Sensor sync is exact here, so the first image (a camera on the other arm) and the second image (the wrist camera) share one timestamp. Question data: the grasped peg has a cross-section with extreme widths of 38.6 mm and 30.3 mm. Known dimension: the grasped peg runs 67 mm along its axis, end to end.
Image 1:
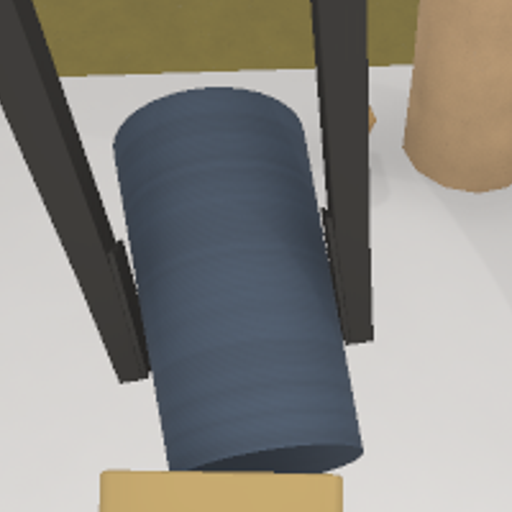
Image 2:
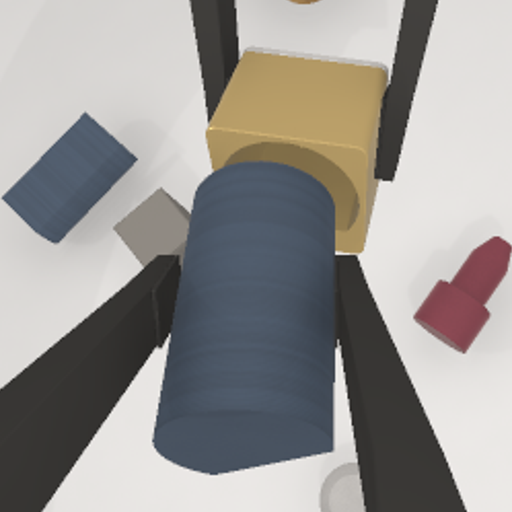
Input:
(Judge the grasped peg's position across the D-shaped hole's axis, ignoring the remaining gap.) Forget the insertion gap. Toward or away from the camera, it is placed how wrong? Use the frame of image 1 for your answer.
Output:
Too far away from the camera

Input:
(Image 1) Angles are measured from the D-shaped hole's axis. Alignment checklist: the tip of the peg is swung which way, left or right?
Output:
right

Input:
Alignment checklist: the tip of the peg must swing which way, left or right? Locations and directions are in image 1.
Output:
left

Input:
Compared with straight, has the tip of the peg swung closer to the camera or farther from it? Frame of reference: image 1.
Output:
closer

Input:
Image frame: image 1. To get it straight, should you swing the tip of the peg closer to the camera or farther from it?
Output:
farther

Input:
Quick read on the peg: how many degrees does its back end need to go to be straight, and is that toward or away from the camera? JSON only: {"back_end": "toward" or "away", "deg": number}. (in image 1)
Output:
{"back_end": "toward", "deg": 3}

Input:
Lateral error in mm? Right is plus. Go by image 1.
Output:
6.4 mm

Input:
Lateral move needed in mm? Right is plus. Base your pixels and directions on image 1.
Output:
-6.4 mm

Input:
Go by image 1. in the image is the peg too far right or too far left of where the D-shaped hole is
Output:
too far right
